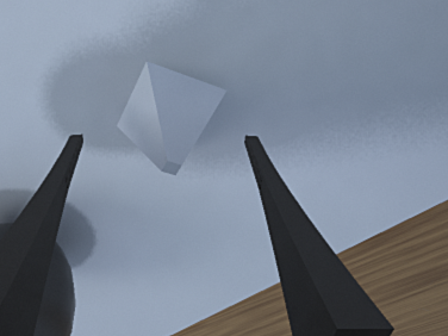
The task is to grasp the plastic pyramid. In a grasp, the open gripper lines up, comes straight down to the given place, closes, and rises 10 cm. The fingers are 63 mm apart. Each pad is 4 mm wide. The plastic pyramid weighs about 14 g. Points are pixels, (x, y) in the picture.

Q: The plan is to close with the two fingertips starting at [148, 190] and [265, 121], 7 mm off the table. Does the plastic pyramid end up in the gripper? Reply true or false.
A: false
